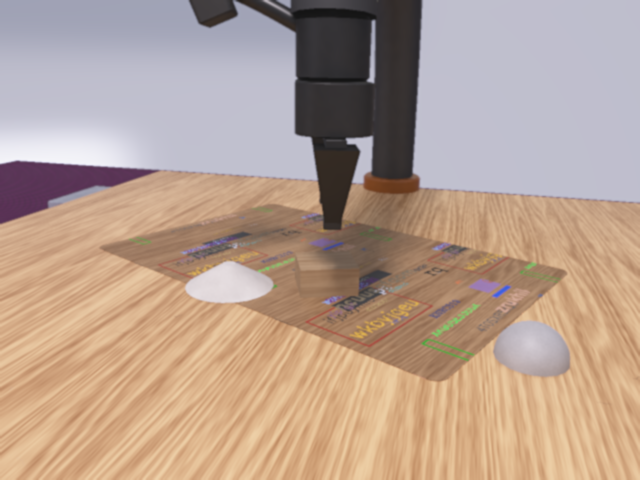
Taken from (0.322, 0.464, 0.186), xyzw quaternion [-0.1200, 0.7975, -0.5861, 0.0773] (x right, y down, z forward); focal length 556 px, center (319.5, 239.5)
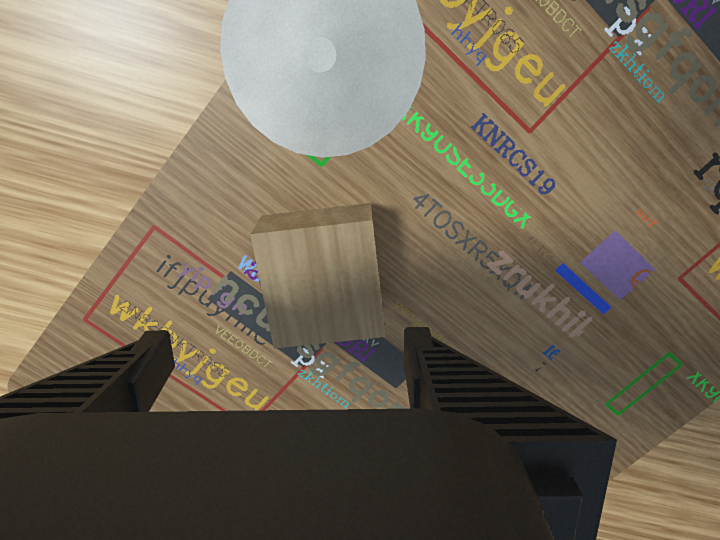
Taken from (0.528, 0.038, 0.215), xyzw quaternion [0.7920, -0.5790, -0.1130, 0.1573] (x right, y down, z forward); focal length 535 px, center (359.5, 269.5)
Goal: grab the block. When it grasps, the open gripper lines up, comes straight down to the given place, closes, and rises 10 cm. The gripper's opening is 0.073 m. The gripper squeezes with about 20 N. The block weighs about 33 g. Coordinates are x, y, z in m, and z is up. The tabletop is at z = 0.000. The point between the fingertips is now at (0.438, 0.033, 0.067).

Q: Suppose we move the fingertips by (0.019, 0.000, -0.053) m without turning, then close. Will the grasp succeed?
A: Yes.
